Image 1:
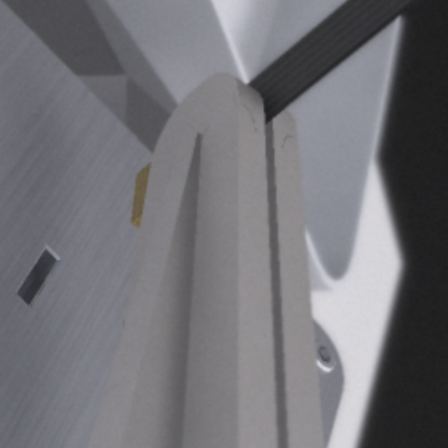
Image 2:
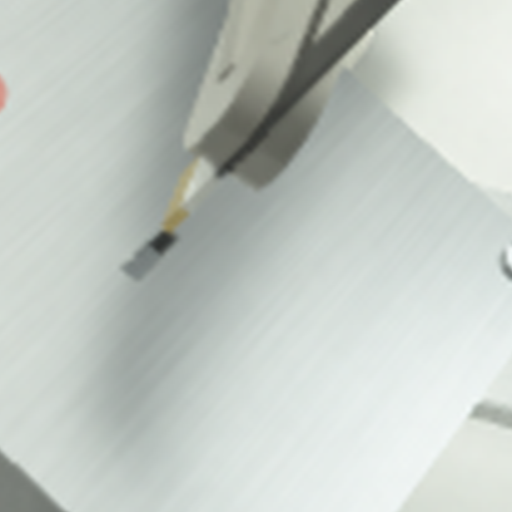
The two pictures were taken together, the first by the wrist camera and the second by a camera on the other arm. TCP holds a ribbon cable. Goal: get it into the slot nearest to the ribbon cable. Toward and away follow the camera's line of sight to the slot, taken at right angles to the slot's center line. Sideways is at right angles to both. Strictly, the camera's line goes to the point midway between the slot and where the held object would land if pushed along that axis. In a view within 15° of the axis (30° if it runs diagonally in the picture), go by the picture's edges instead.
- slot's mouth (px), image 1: (39, 275)
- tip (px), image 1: (137, 200)
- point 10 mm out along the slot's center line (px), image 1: (96, 235)
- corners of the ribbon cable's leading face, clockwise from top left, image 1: (136, 173), (144, 178), (138, 228), (130, 223)
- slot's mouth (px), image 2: (151, 252)
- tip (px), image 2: (175, 203)
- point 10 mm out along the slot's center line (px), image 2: (195, 201)
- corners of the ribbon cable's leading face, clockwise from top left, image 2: (181, 174), (190, 180), (170, 233), (160, 227)
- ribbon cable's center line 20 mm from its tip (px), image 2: (282, 95)
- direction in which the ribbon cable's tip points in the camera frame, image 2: [-0.47, 0.53, 0.71]
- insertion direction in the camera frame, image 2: [-0.43, 0.57, 0.70]
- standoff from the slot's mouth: 13.2 mm
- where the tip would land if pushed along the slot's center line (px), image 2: (118, 272)
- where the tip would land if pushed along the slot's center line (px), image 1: (62, 253)
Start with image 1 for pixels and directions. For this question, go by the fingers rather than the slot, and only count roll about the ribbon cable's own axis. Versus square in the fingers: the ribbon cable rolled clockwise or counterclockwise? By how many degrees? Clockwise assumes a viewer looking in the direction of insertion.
0.3° counterclockwise
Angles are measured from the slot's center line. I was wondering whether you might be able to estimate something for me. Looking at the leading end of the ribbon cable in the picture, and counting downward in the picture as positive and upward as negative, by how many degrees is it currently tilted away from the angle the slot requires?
+3.3°
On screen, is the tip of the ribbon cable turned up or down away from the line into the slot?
down
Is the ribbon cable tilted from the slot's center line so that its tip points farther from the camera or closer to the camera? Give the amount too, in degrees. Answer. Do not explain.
0.6° farther
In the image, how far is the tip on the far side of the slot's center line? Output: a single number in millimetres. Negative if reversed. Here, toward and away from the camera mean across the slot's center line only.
5.0
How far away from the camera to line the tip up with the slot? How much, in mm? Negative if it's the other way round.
-5.0
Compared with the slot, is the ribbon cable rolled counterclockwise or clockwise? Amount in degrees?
18.2° counterclockwise
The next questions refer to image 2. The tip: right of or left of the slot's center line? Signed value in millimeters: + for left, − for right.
1.3
